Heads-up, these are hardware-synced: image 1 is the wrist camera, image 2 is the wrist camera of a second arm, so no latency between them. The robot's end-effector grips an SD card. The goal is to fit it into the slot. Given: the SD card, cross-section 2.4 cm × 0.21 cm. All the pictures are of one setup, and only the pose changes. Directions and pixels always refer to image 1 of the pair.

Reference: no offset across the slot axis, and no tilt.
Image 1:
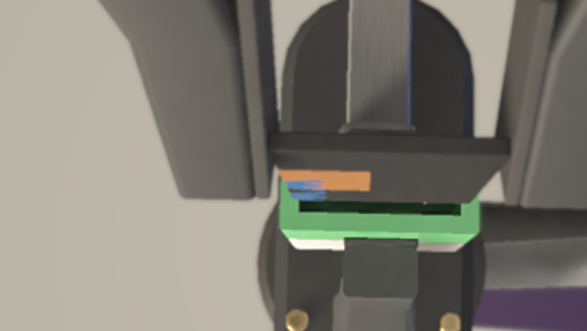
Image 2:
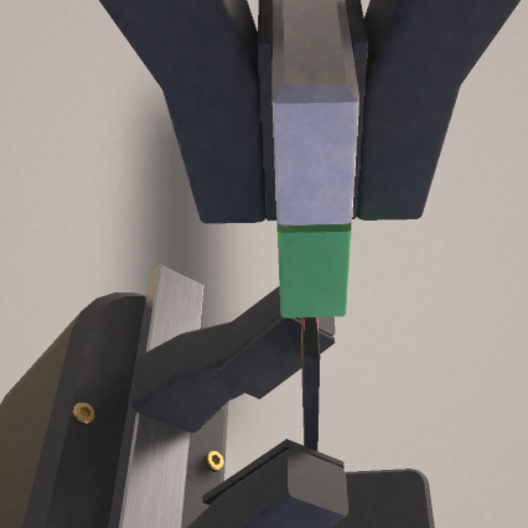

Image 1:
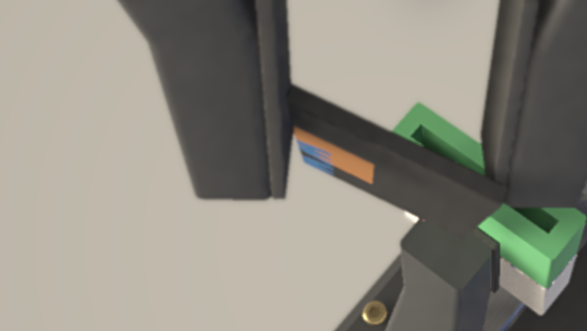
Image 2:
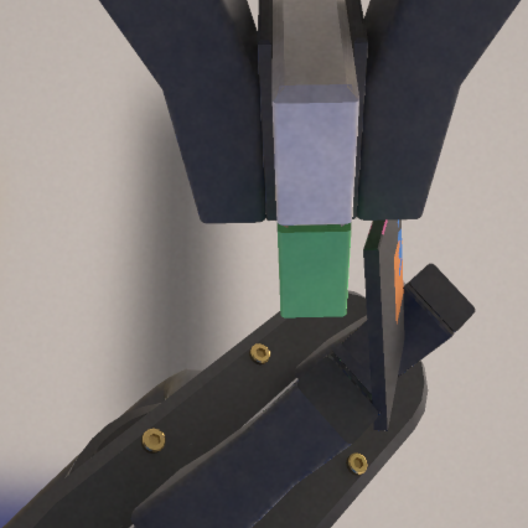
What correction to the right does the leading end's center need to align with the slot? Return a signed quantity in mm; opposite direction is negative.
13.4
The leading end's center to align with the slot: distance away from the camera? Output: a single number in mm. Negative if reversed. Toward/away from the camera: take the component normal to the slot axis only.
1.3
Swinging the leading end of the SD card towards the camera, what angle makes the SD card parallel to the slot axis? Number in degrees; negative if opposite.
15
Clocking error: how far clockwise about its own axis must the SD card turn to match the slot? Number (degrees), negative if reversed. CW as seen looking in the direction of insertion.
14
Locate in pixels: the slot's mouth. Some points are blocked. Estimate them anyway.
[482, 177]

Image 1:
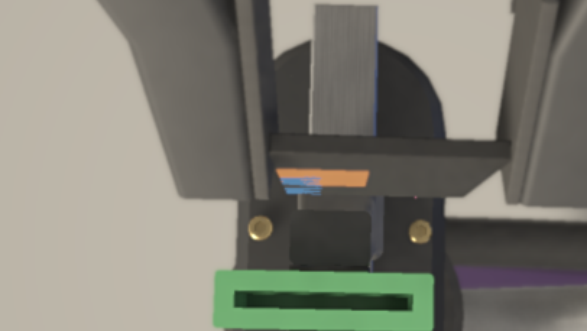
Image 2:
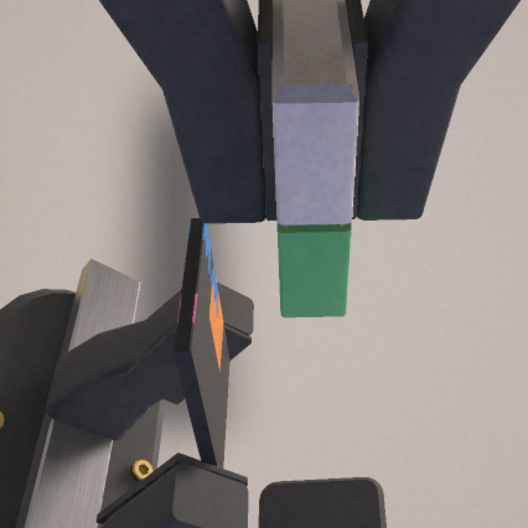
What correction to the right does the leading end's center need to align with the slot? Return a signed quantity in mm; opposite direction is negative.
-7.0
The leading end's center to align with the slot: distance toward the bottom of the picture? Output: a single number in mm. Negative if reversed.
15.3
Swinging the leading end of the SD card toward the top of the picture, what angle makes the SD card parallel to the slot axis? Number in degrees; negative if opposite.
-2
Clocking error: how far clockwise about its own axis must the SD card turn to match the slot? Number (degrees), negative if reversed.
0
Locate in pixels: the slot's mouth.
[323, 300]
